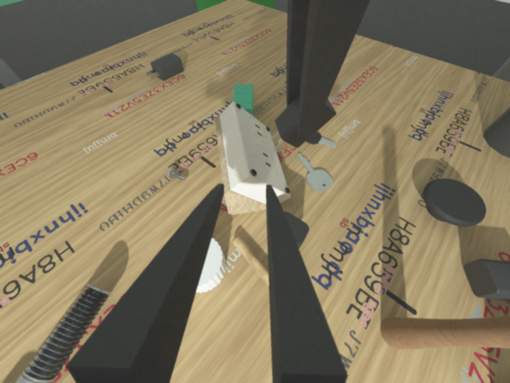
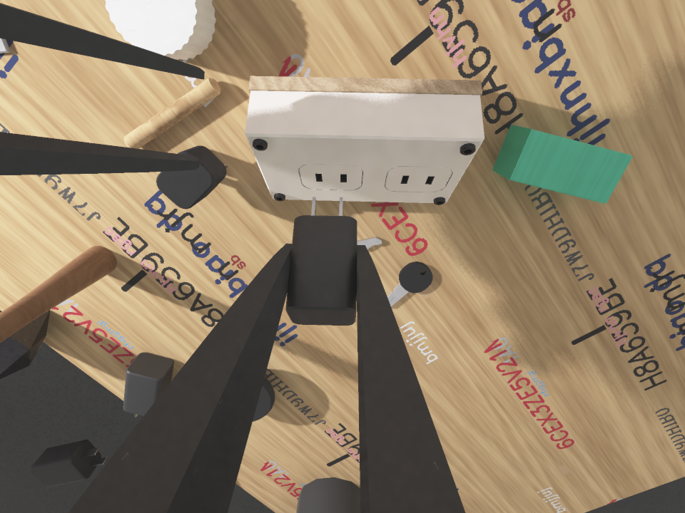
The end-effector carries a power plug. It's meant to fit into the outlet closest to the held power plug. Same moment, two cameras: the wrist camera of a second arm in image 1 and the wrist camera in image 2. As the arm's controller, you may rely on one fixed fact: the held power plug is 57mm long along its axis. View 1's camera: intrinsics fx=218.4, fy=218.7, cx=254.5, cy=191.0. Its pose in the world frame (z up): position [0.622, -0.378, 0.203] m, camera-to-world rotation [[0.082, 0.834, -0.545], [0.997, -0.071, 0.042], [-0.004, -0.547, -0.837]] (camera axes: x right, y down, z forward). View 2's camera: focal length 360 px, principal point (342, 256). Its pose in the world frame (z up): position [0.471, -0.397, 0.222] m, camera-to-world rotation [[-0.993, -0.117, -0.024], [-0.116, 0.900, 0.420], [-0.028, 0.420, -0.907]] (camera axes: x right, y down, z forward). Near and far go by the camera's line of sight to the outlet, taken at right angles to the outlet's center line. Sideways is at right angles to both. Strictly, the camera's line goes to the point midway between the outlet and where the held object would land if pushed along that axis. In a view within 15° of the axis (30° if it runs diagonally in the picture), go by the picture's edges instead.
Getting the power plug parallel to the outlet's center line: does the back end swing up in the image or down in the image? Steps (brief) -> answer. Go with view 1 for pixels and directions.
Tip at (274, 145)
20 mm back along its center line: (289, 130)
If it were straight, that would be at (291, 132)
The difference has a component of 2.3 px up in the image
At about 1.14 px/mm, that's 2.3 / 1.14 = 2.0 mm
Its back end leans asin(2.0 / 20) = 6° that way, so its tip points down in the image
So: Down
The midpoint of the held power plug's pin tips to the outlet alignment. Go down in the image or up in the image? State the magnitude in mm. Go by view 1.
6.4 mm down
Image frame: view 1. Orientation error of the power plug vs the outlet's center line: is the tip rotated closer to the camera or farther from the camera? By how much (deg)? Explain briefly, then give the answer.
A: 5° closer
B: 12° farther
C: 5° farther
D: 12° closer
If it were straight, the power plug would be seen about 71° from end-on
It's seen about 66° from end-on
Its back end leans 71 - 66 = 5° closer to the camera, so its tip points farther from the camera
So: C
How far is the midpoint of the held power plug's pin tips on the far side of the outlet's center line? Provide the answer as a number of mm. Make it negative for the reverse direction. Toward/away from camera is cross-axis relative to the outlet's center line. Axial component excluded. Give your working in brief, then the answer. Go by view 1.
View 1: tip at (274, 145), outlet at (266, 159)
View 2: tip at (328, 200), outlet at (331, 178)
Let g be the gap along the axis, d the offset away from view 1's camera, and s the offset downward in view 1
s ≈ -6.4 mm
In view 1 it looks 13.5 mm out along the axis: 0.92 g + 0.38 d + 0.01 s = 13.5
In view 2 it looks -1.0 mm across the axis (right is positive): 0.75 d - 0.66 s = -1.0
Solving: g = 17.6 mm, d = -7.0 mm
So: -7.0
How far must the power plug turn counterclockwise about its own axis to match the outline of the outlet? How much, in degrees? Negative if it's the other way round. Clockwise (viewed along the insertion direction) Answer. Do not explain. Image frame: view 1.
0
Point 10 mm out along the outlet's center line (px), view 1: (274, 154)
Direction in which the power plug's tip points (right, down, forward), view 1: [-0.62, 0.53, 0.58]
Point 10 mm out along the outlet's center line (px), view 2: (330, 195)
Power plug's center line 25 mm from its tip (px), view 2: (325, 247)
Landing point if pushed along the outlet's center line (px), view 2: (329, 168)
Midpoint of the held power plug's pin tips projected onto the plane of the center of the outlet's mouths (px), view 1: (260, 156)
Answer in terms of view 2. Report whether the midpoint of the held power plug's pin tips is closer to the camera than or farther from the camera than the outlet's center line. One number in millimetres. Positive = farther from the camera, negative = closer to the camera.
-9.4
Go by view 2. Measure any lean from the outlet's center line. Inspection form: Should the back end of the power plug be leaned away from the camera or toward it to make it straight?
The back end should be leaned 8° away from the camera.
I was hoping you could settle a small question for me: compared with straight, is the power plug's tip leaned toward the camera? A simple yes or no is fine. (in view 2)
No
